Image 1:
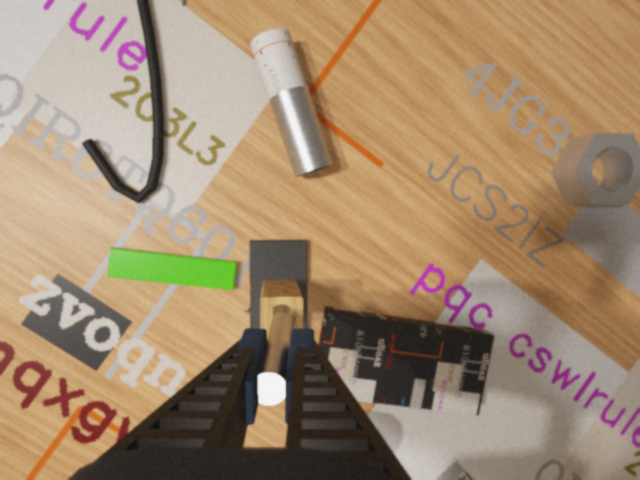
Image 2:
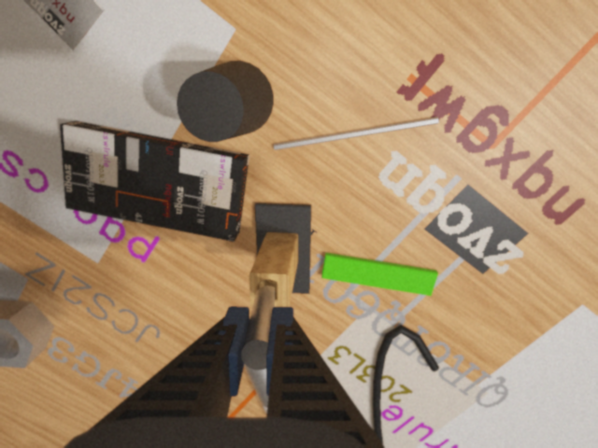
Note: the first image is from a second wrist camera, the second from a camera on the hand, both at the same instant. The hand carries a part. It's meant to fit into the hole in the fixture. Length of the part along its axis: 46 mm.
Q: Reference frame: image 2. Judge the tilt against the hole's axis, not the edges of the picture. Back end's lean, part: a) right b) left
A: a

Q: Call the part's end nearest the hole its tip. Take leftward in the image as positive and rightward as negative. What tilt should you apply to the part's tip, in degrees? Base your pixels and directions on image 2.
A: -3°

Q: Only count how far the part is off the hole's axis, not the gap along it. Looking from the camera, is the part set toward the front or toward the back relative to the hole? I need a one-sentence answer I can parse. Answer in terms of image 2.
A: It is set toward the front.

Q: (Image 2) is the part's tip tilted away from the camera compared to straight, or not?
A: yes

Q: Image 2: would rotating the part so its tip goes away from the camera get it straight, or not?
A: no
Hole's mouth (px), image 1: (281, 318)
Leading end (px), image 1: (280, 325)
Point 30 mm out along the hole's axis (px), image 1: (283, 338)
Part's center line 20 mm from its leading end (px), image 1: (276, 348)
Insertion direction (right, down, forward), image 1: [-0.11, -0.07, 0.99]
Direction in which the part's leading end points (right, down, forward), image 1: [-0.01, -0.23, 0.97]
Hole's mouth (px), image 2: (269, 291)
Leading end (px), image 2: (267, 297)
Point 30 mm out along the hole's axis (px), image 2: (256, 332)
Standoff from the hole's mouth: 7.1 mm
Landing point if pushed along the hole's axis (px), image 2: (270, 288)
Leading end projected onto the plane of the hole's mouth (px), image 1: (280, 320)

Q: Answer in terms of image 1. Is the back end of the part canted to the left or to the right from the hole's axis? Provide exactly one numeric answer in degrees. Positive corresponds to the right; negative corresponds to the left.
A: -6

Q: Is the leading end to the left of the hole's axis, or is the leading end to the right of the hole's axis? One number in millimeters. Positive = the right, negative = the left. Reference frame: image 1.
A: -0.5

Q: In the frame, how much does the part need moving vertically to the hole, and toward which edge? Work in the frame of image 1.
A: 1.2 mm, toward the top edge

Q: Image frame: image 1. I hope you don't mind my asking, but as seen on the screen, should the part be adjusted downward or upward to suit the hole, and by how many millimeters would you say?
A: Upward, 1.2 mm
